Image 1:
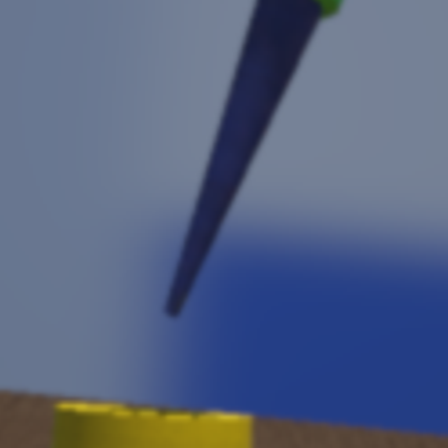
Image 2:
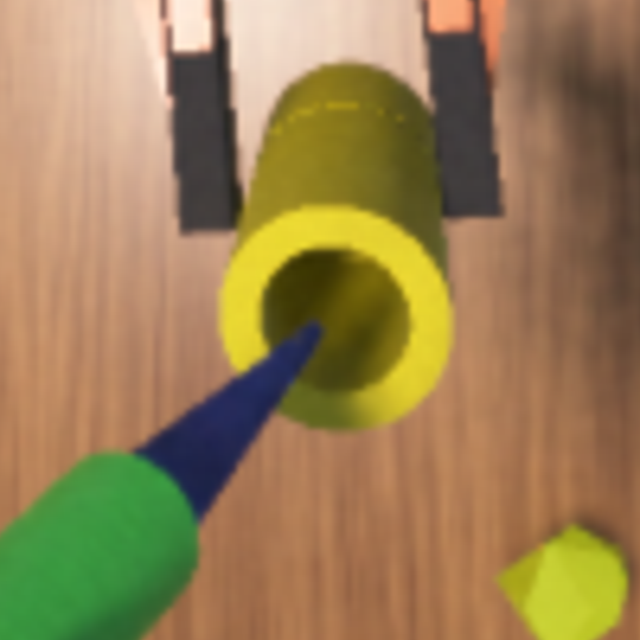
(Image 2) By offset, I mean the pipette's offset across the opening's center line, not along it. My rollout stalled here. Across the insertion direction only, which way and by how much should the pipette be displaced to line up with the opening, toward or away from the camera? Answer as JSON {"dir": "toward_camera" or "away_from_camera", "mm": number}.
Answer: {"dir": "away_from_camera", "mm": 2.8}
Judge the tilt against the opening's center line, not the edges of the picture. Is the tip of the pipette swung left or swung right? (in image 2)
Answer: It's swung right.
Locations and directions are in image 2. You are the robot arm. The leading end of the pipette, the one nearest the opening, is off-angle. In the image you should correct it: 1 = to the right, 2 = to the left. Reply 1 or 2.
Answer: 2
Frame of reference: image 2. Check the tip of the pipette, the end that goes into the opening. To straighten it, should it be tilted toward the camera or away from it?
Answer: Away from it
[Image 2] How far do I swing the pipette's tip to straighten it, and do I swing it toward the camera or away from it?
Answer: 4°, away from the camera
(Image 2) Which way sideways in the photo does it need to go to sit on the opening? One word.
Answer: right
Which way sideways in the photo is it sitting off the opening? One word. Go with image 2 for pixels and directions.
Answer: left
